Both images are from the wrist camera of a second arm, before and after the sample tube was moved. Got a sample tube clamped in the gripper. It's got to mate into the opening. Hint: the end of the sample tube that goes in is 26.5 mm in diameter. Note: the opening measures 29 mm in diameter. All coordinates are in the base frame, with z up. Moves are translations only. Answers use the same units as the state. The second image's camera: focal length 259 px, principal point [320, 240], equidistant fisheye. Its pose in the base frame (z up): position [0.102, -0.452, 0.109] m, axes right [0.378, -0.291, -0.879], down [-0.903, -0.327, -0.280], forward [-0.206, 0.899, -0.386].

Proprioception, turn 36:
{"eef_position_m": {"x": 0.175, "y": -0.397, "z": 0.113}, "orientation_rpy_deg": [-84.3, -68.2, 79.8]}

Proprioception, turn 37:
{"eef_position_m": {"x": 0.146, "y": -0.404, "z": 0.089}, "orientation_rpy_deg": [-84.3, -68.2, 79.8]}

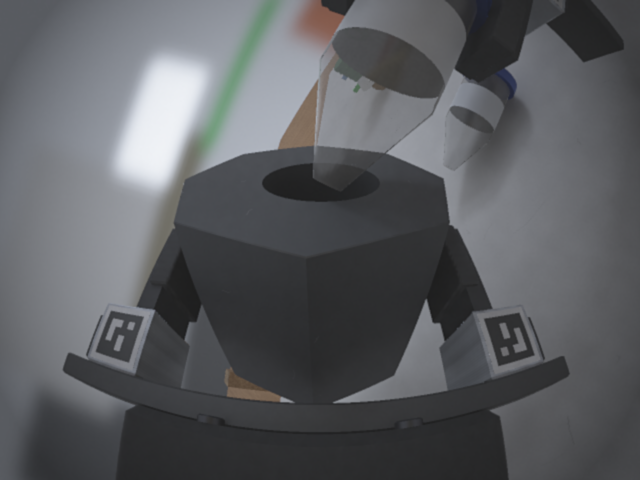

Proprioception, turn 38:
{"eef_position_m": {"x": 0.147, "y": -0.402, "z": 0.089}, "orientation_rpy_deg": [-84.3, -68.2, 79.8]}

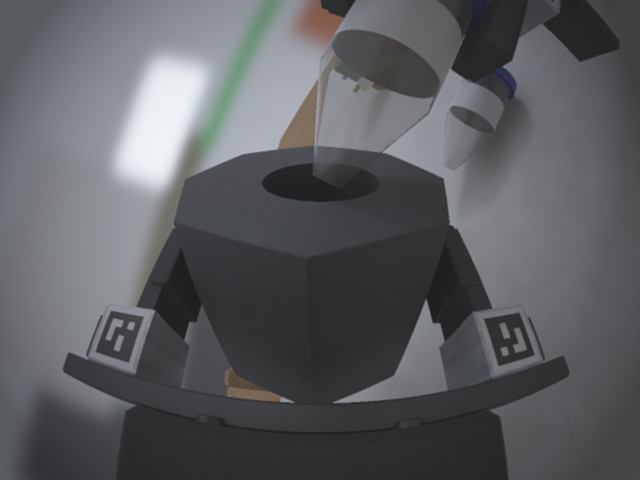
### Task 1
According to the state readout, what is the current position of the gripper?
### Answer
{"x": 0.147, "y": -0.402, "z": 0.089}

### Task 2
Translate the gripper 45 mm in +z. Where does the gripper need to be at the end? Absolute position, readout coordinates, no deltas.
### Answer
{"x": 0.147, "y": -0.402, "z": 0.134}

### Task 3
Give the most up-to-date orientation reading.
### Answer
[-84.3, -68.2, 79.8]

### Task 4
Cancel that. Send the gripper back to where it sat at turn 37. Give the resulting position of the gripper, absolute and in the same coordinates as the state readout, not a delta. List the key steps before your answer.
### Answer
Now at {"x": 0.147, "y": -0.402, "z": 0.089}
Move by {"x": -0.001, "y": -0.002, "z": 0.000}
x: 0.147 - 0.001 = 0.146
y: -0.402 - 0.002 = -0.404
z: 0.089 + 0.000 = 0.089
Answer: {"x": 0.146, "y": -0.404, "z": 0.089}
